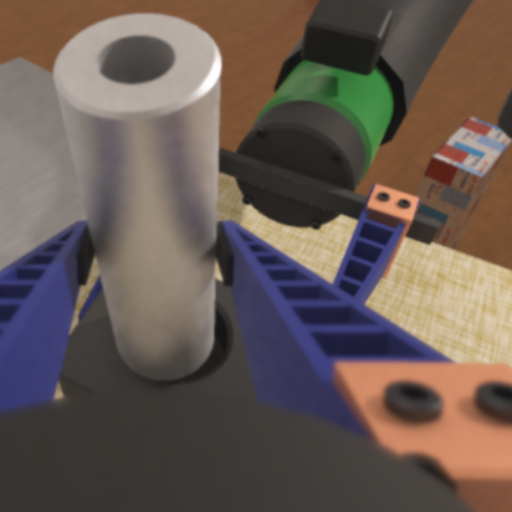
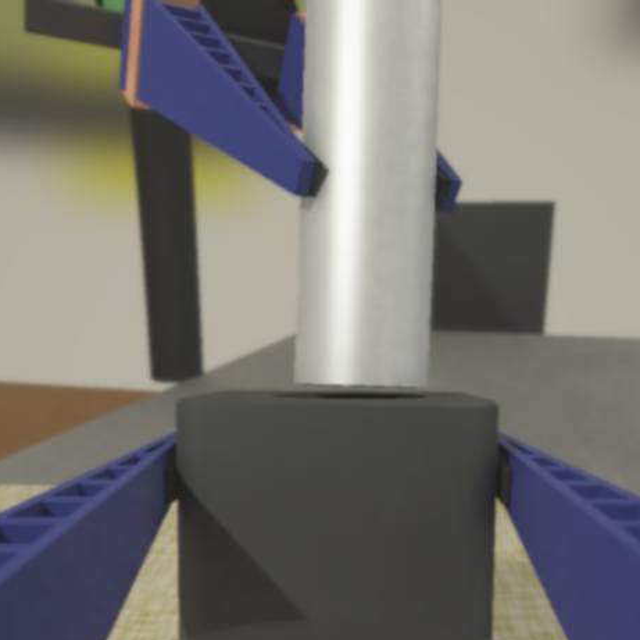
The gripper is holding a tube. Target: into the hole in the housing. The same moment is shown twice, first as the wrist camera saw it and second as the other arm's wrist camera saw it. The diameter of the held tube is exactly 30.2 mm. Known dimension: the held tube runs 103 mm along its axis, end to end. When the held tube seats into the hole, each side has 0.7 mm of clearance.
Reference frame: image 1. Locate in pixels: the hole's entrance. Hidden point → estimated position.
[177, 332]
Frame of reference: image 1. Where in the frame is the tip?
[164, 334]
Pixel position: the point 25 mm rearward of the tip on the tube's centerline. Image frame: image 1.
[159, 291]
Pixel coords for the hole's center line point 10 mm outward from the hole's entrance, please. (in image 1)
[177, 315]
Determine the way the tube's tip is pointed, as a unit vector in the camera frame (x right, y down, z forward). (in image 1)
[0.09, 0.64, 0.77]
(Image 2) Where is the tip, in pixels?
[360, 385]
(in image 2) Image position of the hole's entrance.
[348, 395]
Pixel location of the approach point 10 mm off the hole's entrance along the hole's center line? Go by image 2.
[349, 350]
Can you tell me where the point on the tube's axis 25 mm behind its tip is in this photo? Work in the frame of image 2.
[364, 275]
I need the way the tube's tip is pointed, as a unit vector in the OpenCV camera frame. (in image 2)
[-0.03, 1.00, 0.04]
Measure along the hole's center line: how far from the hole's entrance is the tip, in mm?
2.1 mm
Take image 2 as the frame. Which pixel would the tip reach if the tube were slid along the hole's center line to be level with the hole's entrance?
[360, 395]
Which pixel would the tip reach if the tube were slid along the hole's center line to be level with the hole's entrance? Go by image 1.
[164, 337]
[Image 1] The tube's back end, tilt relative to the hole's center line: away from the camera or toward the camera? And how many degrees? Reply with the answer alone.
1.4° toward
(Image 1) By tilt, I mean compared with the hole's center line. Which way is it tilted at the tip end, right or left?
right
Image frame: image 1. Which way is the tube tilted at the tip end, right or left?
Right
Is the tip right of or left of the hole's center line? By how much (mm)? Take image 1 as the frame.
4.1 mm left
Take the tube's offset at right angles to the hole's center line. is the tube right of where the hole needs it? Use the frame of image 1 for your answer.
no
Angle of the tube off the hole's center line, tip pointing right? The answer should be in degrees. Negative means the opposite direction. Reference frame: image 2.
-1.5
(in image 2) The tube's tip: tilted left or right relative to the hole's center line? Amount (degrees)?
1.5° left
